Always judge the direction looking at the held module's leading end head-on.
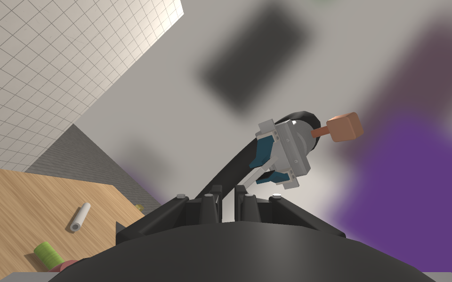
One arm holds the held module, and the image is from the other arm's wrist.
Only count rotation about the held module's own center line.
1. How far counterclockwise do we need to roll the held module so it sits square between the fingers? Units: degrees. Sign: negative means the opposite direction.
-25
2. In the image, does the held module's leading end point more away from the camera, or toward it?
toward
